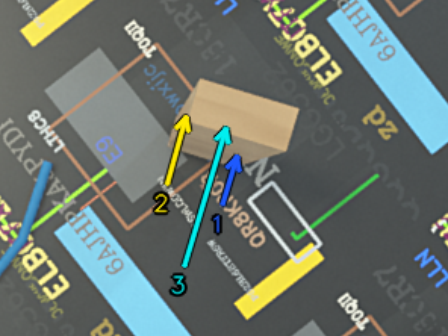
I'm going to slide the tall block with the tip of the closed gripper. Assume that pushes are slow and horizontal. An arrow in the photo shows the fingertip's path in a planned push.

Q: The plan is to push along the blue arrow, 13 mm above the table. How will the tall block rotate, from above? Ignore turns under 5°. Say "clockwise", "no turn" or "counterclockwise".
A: counterclockwise
